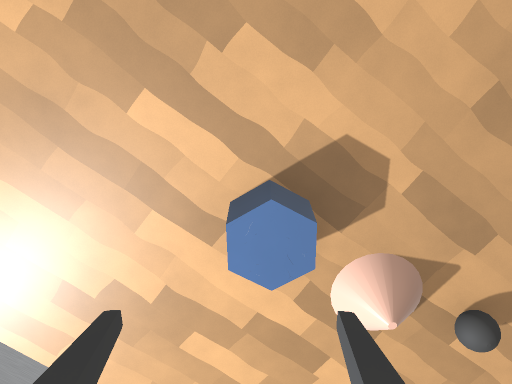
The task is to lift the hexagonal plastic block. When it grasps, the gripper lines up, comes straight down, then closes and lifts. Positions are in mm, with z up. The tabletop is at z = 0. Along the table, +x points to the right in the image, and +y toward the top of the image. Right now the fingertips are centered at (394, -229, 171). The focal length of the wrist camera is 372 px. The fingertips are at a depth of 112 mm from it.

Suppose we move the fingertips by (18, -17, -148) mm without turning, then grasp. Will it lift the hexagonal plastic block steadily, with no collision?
No.

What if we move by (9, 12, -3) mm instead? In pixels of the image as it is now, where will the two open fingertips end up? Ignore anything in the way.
(151, 277) and (368, 278)

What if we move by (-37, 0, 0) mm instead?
(1, 317) and (216, 318)
